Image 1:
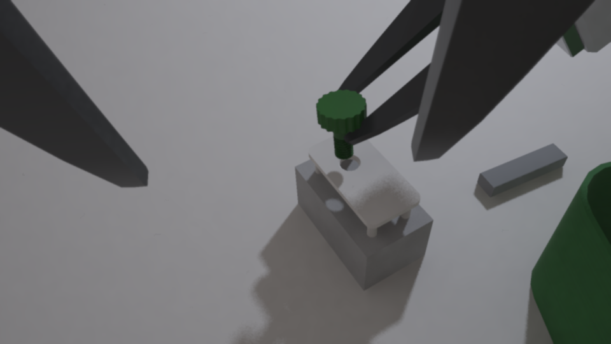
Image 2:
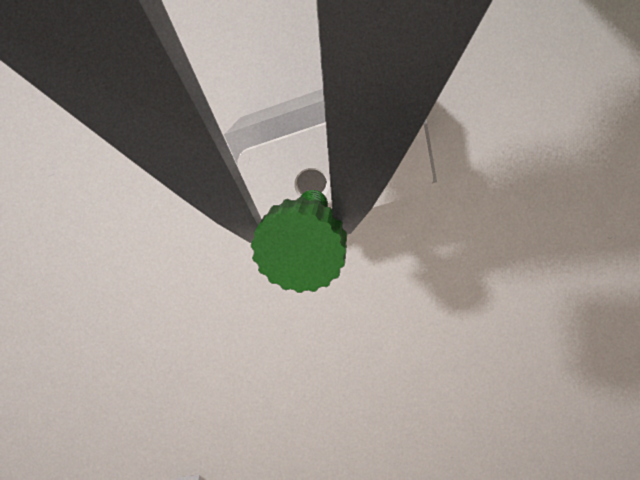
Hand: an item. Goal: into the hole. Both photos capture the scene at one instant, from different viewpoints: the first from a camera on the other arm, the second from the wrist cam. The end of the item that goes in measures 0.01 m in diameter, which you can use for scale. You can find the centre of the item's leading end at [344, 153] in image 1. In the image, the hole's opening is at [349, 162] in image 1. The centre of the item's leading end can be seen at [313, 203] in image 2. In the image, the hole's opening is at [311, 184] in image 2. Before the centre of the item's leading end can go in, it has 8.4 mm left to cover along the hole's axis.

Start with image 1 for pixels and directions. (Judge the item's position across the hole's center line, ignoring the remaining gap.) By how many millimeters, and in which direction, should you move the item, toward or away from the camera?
1 mm away from the camera
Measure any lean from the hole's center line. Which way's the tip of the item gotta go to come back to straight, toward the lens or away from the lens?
Away
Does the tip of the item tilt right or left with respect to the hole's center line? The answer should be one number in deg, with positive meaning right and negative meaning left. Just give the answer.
4
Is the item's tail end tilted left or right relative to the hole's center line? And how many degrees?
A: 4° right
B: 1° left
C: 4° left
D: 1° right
C
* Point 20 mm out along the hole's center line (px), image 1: [350, 135]
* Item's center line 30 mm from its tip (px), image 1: [341, 105]
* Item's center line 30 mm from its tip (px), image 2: [298, 252]
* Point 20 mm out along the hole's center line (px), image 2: [311, 208]
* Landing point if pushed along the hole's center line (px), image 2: [313, 193]
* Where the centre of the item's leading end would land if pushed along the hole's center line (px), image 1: [343, 164]
